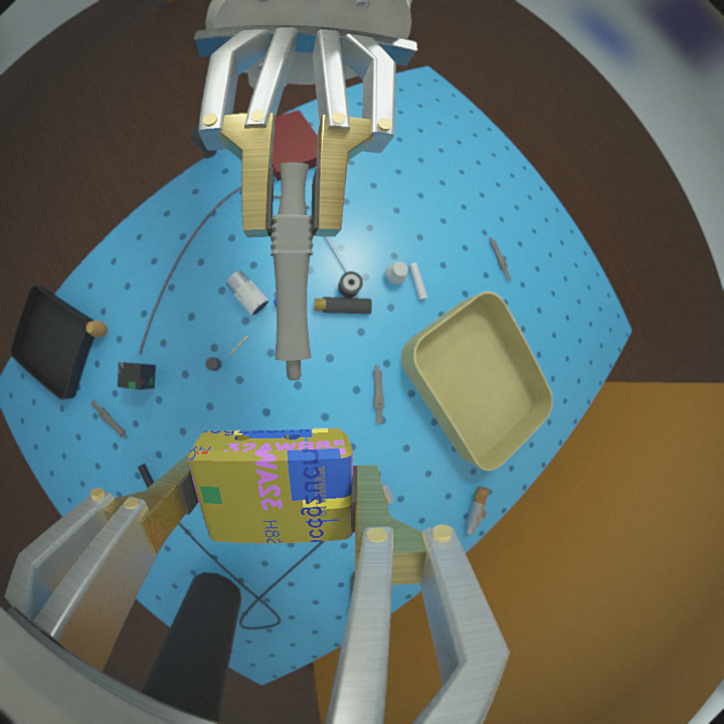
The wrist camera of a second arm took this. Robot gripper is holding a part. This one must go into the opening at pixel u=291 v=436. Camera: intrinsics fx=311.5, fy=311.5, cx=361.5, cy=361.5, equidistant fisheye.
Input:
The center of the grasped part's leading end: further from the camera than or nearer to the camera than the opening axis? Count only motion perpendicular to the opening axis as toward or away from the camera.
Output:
further

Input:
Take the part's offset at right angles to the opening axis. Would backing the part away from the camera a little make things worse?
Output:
Yes

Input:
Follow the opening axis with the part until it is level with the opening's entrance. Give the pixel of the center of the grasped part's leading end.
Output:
[296, 428]

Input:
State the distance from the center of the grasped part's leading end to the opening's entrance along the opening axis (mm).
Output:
17.3 mm

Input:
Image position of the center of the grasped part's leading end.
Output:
[294, 379]

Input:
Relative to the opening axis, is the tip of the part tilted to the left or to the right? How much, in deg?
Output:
0°

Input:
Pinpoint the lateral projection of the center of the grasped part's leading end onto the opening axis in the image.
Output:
[288, 384]

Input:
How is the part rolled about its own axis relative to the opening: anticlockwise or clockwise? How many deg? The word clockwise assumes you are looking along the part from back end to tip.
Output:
Can't tell exactly from this view: somewhere between 3° anticlockwise and 35° anticlockwise. A closer look or another angle would help.

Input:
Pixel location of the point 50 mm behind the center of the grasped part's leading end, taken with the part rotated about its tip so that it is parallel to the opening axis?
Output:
[293, 223]

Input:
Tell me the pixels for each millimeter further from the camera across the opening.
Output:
1.3

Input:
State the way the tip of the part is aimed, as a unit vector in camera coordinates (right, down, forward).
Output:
[0.00, 0.98, 0.21]
